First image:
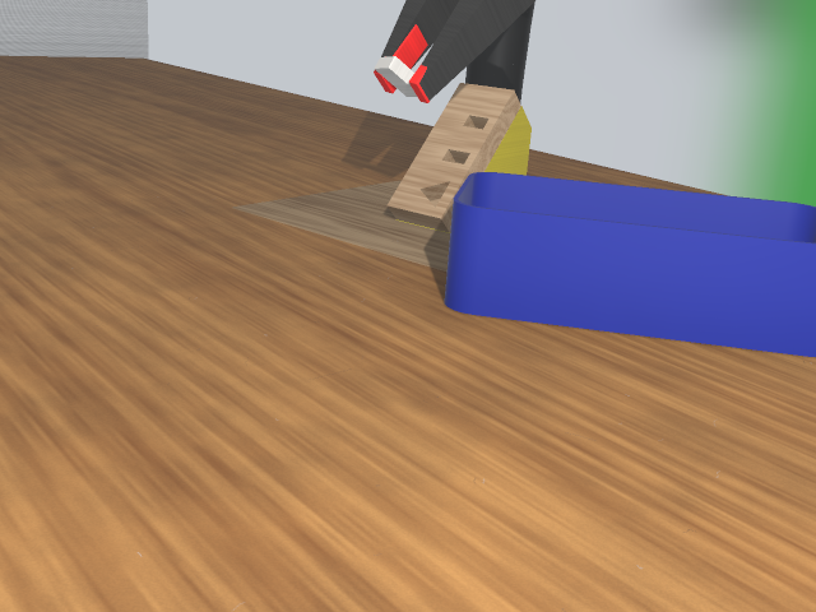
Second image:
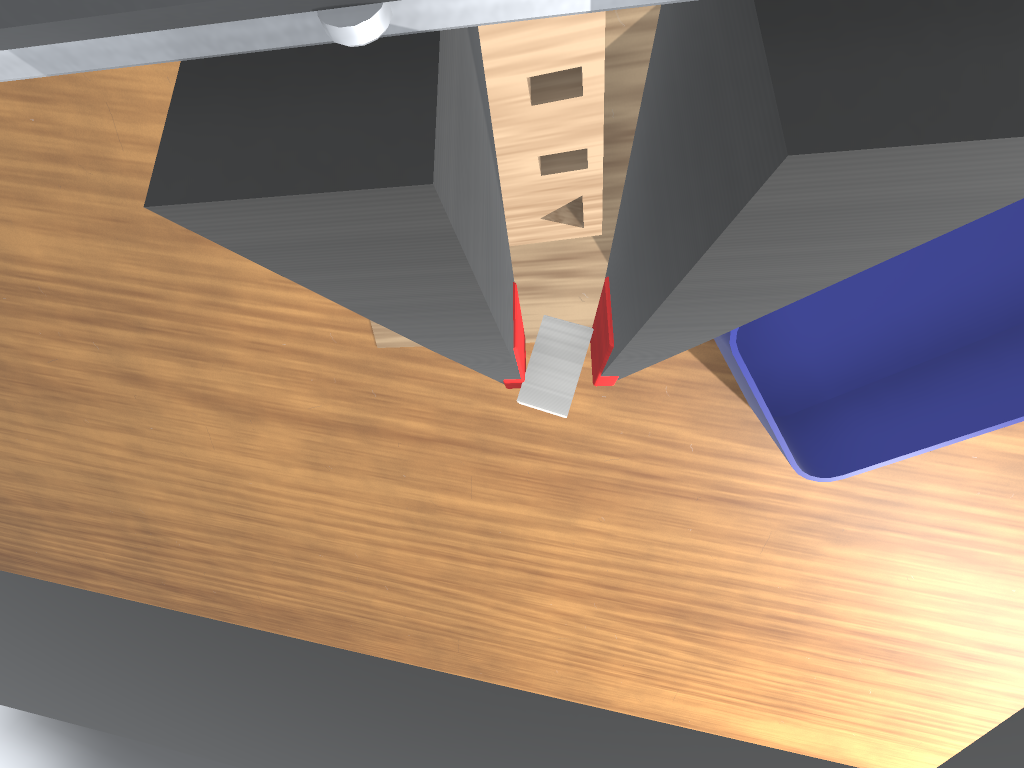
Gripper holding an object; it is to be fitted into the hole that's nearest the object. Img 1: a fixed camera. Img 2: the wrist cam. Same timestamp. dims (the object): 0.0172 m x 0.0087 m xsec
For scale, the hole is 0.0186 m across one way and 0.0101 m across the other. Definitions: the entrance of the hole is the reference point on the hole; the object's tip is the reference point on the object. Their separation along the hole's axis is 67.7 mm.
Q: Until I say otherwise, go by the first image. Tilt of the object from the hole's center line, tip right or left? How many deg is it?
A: right, 17°
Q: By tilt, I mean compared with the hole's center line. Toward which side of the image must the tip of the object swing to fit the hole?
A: Left
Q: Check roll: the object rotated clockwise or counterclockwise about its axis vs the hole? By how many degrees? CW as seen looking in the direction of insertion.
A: clockwise, 6°
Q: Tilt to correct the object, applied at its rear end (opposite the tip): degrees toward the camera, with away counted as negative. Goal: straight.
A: 11°
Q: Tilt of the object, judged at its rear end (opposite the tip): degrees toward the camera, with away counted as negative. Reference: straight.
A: -11°
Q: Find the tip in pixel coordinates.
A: (417, 91)
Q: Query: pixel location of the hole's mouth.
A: (455, 156)
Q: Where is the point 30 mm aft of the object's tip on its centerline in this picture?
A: (385, 63)
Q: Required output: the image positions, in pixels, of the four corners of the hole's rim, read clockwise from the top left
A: (448, 149), (470, 153), (463, 164), (441, 160)
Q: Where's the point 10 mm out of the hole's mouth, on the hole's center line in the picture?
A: (450, 147)
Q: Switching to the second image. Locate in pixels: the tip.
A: (568, 324)
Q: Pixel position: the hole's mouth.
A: (563, 162)
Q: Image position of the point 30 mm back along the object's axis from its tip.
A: (542, 408)
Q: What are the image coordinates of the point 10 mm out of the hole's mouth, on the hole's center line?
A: (564, 183)
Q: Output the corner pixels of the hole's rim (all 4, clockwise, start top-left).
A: (537, 156), (587, 148), (587, 168), (541, 175)
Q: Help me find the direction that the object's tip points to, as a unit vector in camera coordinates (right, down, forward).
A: [0.30, -0.95, 0.09]
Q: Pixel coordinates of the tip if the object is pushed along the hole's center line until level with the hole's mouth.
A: (561, 164)
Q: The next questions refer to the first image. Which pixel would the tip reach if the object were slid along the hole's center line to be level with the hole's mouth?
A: (454, 157)
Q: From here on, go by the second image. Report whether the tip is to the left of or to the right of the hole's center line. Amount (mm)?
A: left, 0.8 mm
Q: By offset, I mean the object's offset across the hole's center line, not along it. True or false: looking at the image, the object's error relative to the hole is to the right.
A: False
